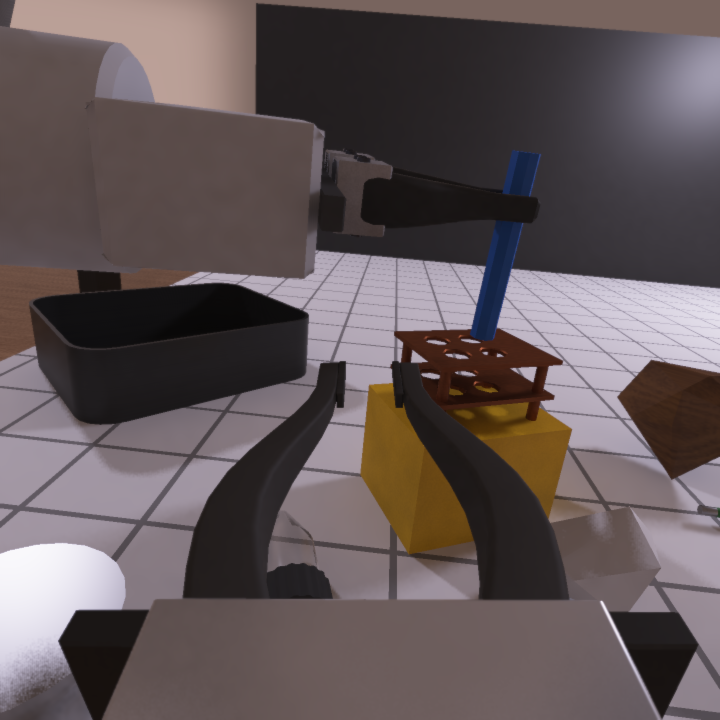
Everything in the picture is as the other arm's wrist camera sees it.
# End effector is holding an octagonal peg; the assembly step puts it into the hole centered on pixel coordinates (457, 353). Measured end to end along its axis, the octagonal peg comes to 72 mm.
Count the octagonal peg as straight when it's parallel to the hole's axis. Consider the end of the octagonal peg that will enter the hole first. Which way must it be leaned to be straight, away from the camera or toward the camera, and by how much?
Toward the camera, 4.9°
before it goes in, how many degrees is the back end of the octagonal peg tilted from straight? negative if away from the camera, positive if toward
+4.9°
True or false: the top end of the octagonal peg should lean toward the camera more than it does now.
False
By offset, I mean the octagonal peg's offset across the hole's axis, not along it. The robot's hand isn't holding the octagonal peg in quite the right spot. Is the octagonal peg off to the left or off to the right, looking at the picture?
It's off to the right.
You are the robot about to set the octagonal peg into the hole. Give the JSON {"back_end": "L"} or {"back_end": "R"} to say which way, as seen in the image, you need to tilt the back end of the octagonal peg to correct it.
{"back_end": "L"}
